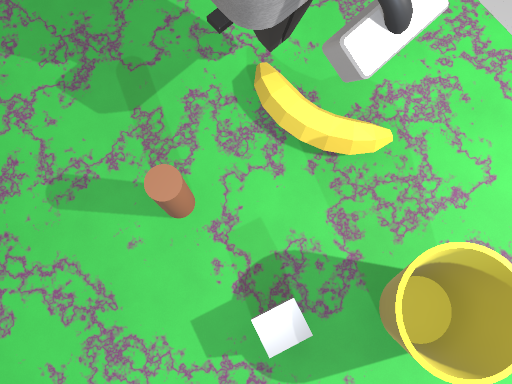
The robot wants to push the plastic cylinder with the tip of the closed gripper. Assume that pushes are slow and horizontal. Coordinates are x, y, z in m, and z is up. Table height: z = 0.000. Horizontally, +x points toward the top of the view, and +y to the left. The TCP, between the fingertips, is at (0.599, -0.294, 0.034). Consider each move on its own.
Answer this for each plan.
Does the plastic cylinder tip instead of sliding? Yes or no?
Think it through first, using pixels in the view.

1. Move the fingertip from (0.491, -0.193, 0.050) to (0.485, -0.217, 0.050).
Center of mass: (171, 193)
Path: (123, 175) to (159, 185)
The push is 0.050 m up, and the edge of the base is 0.012 m past the center of mass.
Tipping takes table friction over about 0.2, and most tables have more.
Answer: Yes

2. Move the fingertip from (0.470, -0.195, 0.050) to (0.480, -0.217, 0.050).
Center of mass: (171, 193)
Path: (124, 206) to (158, 192)
The push is 0.050 m up, and the edge of the base is 0.012 m past the center of mass.
Tipping takes table friction over about 0.2, and most tables have more.
Answer: Yes
